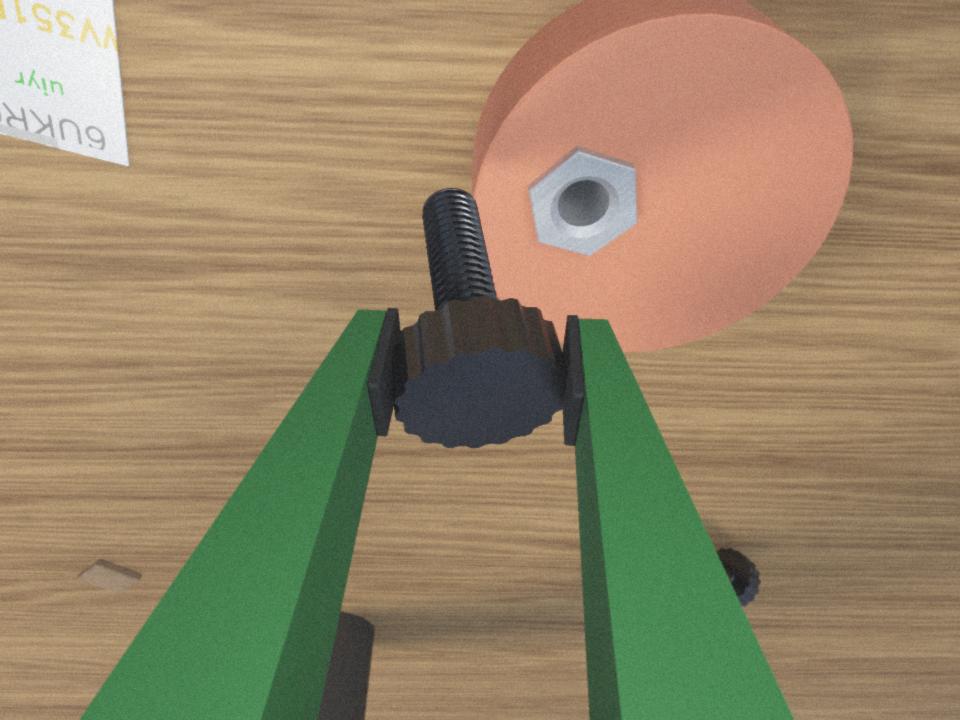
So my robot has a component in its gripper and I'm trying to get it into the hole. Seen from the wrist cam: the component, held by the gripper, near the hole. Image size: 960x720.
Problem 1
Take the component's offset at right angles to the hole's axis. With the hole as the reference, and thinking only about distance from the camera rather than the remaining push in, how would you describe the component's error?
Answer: Closer to the camera than the target

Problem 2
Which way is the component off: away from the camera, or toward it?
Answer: toward

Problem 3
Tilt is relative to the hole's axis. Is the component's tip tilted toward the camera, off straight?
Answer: Yes.

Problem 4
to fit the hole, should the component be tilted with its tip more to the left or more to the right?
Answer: right

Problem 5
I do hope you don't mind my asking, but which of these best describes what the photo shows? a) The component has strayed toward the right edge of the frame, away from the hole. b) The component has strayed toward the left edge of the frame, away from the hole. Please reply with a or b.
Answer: b

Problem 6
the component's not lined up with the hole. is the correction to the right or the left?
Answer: to the right
